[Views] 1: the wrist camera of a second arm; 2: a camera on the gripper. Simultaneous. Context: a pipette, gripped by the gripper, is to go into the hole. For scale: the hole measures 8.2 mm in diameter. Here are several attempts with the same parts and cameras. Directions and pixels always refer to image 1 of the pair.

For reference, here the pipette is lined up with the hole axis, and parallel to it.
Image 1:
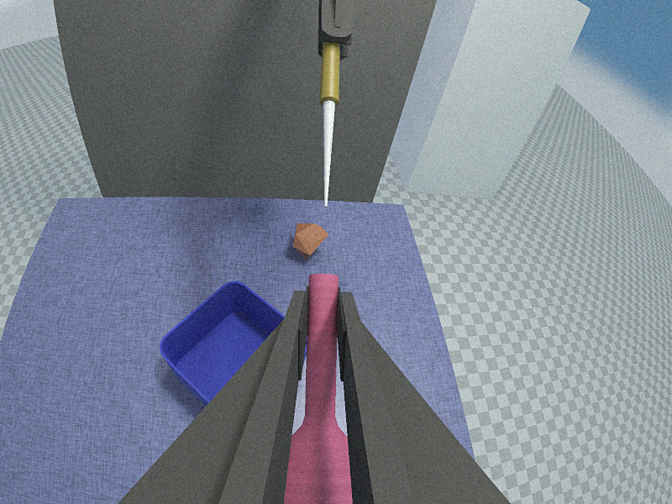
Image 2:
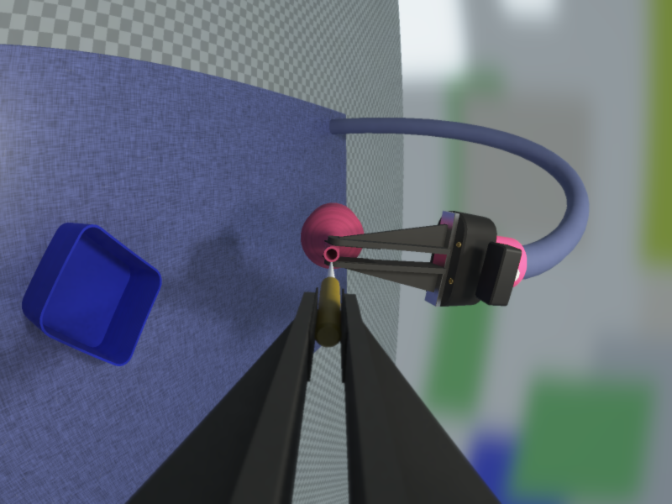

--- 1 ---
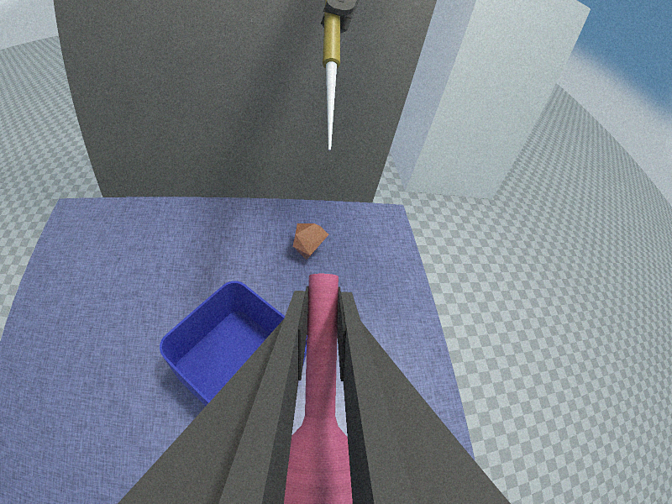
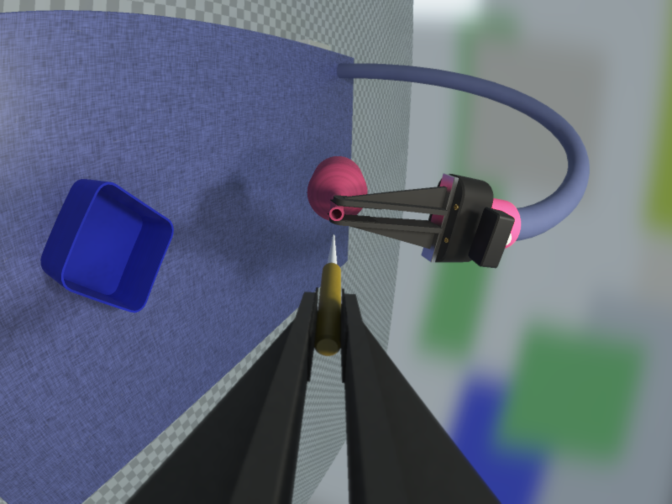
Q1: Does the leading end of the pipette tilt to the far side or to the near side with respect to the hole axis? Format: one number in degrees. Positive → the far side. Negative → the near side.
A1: 0
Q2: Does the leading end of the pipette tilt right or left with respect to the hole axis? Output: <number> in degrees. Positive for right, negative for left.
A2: 1
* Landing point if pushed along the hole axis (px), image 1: x=326, y=277
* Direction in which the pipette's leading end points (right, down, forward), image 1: [-0.01, 0.97, -0.25]
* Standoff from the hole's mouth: 56.5 mm
